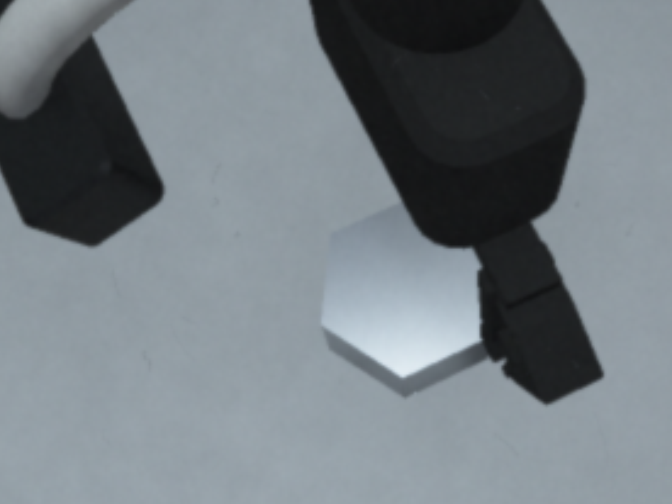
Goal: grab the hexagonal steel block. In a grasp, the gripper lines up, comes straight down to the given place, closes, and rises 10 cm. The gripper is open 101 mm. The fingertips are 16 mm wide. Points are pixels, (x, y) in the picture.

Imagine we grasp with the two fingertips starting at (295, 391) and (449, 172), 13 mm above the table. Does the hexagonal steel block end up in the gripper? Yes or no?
Yes
